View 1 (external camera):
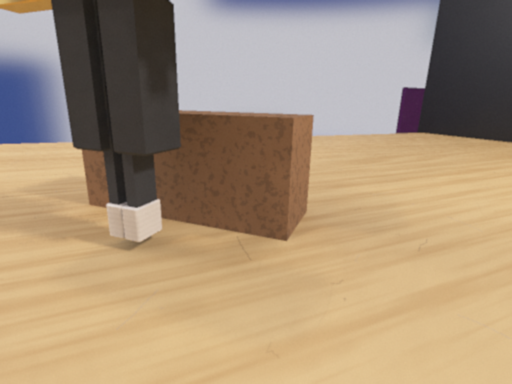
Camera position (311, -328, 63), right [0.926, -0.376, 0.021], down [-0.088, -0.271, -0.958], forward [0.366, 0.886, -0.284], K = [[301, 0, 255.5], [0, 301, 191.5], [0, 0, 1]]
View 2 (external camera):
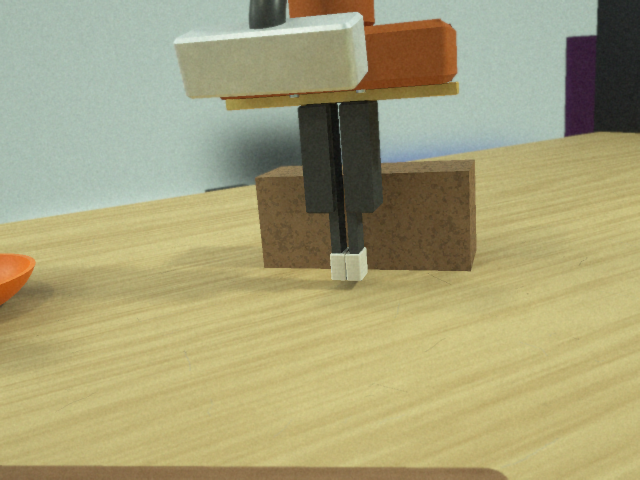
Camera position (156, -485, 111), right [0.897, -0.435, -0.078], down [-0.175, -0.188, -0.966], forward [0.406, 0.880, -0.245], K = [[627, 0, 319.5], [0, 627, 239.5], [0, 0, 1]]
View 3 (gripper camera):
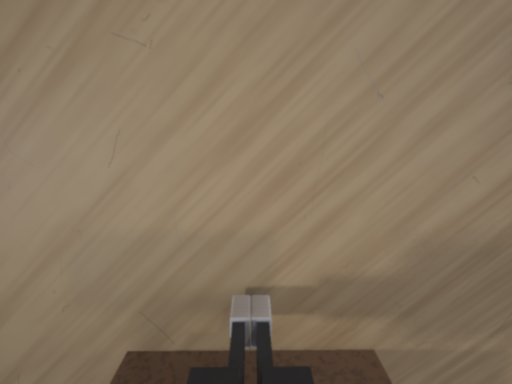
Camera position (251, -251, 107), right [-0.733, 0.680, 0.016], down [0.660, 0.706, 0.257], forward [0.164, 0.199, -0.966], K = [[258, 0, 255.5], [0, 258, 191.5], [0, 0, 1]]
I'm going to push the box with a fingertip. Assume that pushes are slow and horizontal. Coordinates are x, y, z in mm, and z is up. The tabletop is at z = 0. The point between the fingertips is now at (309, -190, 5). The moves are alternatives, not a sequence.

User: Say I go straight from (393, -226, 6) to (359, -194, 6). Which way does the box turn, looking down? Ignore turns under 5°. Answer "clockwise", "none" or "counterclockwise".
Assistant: clockwise

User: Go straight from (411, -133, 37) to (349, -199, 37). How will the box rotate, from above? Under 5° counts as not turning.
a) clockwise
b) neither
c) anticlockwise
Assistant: a

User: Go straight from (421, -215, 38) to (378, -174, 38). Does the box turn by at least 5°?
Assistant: No.

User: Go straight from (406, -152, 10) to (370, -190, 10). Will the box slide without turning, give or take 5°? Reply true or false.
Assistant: false

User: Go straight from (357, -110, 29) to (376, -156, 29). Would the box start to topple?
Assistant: No.

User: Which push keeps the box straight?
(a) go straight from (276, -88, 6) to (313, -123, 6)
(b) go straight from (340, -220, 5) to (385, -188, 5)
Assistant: (a)
